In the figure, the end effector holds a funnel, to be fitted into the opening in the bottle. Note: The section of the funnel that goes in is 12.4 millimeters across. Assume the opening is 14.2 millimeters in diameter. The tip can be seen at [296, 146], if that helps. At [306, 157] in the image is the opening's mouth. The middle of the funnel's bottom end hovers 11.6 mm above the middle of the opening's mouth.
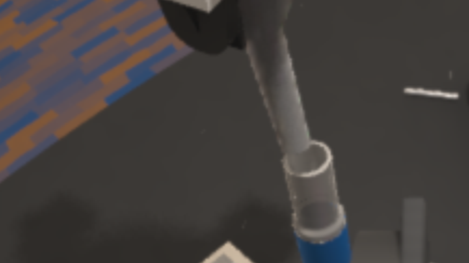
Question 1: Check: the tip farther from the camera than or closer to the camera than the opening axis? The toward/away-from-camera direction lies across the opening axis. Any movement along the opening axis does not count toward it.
closer
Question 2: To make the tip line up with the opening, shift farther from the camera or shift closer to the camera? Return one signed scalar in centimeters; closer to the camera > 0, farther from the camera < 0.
-0.5
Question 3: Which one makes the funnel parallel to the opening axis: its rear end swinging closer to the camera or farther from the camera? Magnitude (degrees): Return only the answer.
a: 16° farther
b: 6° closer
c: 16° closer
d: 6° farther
c
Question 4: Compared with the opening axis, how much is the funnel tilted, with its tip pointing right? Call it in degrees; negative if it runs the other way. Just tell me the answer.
5
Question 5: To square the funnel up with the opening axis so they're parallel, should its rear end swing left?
no
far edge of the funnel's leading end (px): [295, 138]
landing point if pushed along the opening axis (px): [301, 169]
